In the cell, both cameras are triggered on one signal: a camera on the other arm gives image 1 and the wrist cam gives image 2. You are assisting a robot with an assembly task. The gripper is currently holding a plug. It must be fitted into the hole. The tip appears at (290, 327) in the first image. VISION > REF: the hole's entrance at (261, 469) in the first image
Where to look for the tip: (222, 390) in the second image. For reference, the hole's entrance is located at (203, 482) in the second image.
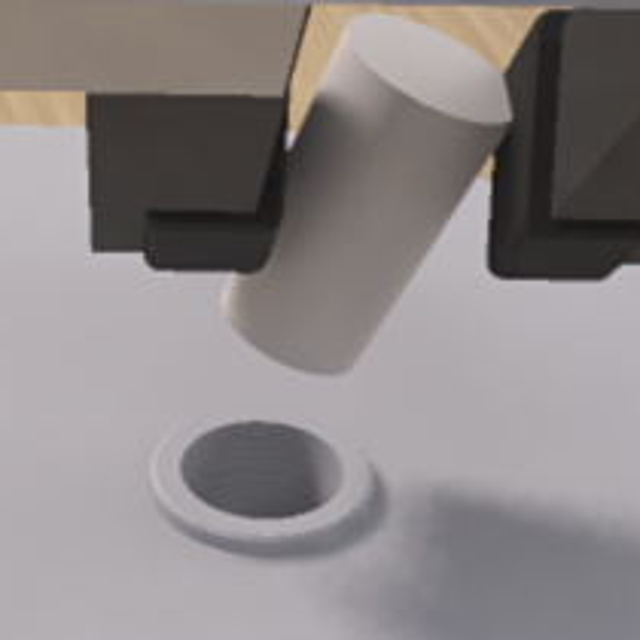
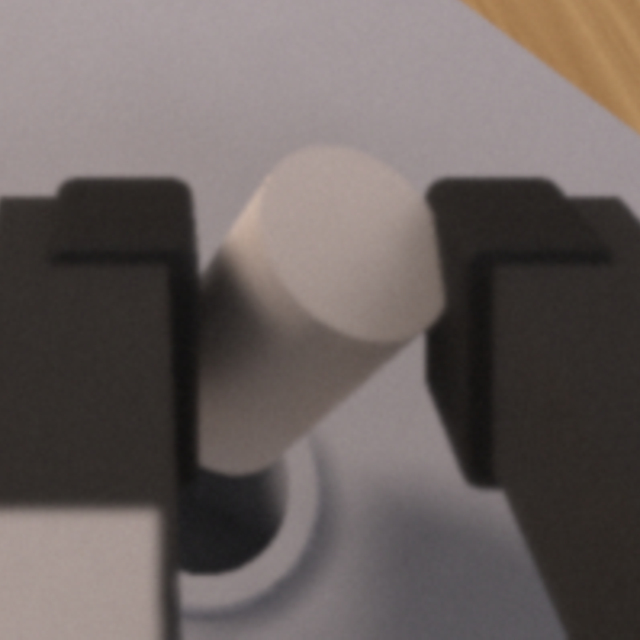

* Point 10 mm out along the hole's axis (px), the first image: (271, 377)
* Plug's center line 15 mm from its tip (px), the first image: (370, 181)
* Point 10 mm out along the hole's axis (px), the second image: (206, 435)
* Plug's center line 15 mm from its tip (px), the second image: (296, 306)
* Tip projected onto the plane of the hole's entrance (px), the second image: (217, 457)
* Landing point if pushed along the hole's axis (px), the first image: (275, 455)
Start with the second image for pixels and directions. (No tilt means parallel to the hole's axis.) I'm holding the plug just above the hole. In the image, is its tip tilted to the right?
No
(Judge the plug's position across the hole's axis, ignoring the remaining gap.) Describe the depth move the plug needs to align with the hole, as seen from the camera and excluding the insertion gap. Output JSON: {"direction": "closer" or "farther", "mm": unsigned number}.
{"direction": "closer", "mm": 2}
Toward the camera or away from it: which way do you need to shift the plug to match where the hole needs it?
Toward
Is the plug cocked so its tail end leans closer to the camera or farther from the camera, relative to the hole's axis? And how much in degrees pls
4° farther
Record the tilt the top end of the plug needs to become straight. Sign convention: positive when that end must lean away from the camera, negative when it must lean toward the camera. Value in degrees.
-4°
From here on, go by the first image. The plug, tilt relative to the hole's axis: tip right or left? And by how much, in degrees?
21° left
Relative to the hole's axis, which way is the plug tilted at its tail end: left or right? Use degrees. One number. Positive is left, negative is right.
-21
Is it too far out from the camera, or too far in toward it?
Too far out from the camera, 2 mm.
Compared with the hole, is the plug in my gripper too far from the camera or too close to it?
It's too far from the camera.
